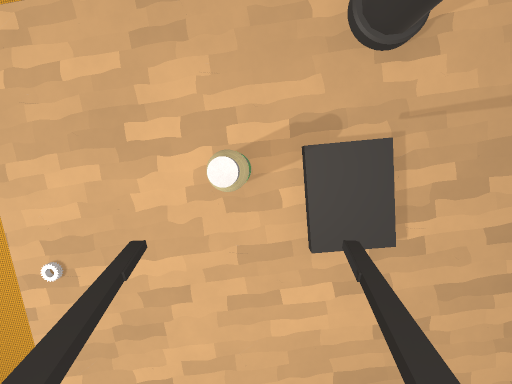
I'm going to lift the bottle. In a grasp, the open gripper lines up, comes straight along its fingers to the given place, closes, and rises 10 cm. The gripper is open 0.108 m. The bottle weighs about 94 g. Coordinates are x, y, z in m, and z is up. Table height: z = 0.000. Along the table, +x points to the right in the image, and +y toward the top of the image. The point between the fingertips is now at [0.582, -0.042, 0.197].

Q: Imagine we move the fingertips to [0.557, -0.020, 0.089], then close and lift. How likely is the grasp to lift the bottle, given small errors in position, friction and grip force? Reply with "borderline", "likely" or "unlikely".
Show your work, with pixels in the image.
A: Open fingertips: [170, 185] and [281, 185]
Their height above the table: 0.089 m
Way in: clear.
The fingers overlap it by 0.008 m from their tips.
They meet a corner or a slope.
That's too steep for friction to hold.
Answer: unlikely

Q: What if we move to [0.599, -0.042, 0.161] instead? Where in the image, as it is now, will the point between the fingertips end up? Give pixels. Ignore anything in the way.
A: [271, 227]

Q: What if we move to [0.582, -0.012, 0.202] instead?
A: [242, 190]

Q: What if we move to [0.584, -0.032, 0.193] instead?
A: [248, 224]

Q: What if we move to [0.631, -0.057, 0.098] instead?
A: [303, 225]

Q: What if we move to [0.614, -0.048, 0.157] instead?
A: [292, 234]

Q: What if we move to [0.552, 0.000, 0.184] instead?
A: [193, 165]

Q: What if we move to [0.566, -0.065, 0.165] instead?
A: [223, 261]

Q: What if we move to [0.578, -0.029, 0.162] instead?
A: [241, 209]
